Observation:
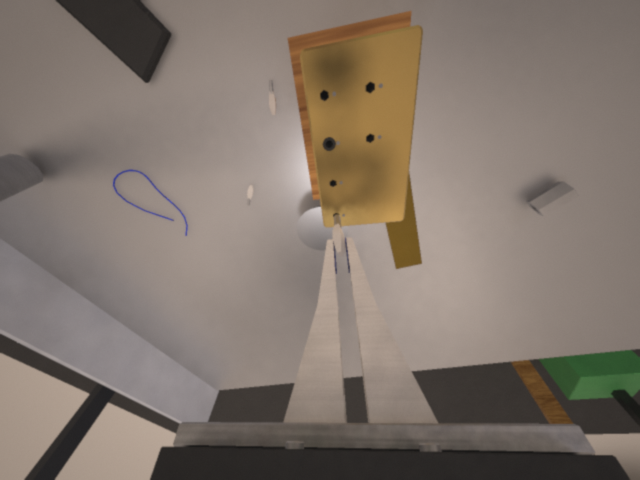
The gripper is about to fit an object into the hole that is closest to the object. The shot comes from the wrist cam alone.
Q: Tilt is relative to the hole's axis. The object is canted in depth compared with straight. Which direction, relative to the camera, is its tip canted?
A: Toward the camera
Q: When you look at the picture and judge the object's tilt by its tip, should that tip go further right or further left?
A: The tip should go further right.
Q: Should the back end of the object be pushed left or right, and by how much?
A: Left, 2°
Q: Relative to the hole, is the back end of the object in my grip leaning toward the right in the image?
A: Yes
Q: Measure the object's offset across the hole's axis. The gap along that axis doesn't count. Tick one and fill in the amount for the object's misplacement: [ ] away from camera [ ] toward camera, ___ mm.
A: Toward camera, 2.4 mm
